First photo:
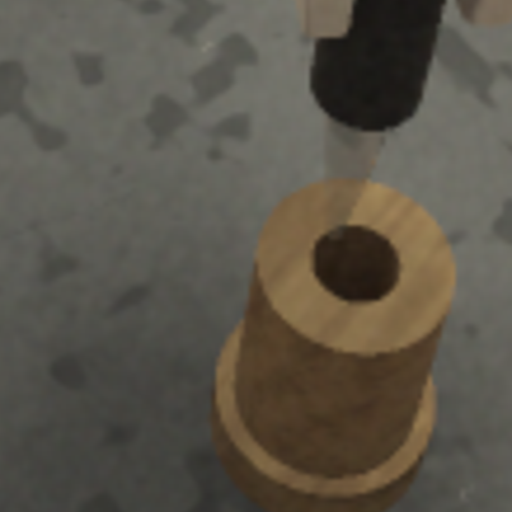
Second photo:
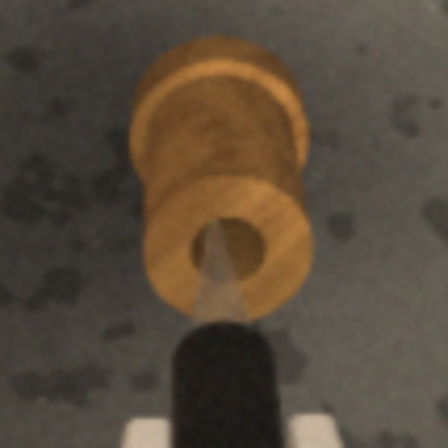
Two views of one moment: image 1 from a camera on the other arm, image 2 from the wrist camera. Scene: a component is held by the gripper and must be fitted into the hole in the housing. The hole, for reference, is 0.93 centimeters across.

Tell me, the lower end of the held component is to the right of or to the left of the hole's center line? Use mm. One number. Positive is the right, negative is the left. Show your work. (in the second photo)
Leading end at (215,225), hole at (228,250)
Gap along the axis ≈ 0.2 mm
Pushed straight in, it lands at (215,224)
Its miss has a component of 11.2 px to the left
Scale that way ≈ 8.23 px/mm
Offset = 11.2 / 8.23 = 1.4 mm
Final answer: -1.4
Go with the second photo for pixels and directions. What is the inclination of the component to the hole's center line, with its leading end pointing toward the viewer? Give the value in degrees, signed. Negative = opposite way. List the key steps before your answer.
If it were straight, the component would be seen about 33° from end-on
It's seen about 33° from end-on
Its rear end leans 33 - 33 = 0°
Final answer: 0
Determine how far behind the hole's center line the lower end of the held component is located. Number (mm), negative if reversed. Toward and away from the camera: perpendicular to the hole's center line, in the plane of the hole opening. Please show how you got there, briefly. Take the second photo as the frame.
The second photo: leading end at (215,225), hole at (228,250)
The first photo: leading end at (334,233), hole at (356,263)
Let g be the gap along the axis, d the offset away from the second photo's camera, and s the offset to the right in the second photo
s ≈ -1.4 mm
In the second photo it looks -3.0 mm out along the axis: 0.55 g + 0.83 d + 0.01 s = -3.0
In the first photo it looks 2.4 mm out along the axis: 0.54 g - 0.75 d + 0.38 s = 2.4
Solving: g = 0.2 mm, d = -3.7 mm
Final answer: -3.7
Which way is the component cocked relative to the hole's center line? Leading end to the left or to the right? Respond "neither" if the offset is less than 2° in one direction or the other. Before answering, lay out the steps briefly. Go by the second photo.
Leading end at (215,225)
30 mm back along its center line: (224,389)
If it were straight, that would be at (226,389)
The difference has a component of 1.7 px to the left
At about 9.76 px/mm, that's 1.7 / 9.76 = 0.2 mm
Its rear end leans asin(0.2 / 30) = 0° that way
Final answer: neither
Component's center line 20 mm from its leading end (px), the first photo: (358,121)
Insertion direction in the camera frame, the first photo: [-0.06, 0.72, 0.69]
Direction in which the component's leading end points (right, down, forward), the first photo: [-0.05, 0.72, 0.69]
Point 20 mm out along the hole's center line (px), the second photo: (236,355)
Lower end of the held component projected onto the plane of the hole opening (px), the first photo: (334,234)
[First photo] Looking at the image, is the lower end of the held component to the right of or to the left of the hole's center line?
Left
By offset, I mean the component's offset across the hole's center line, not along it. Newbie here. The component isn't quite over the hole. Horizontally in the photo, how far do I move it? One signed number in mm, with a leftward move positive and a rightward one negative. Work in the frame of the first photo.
-2.9 mm
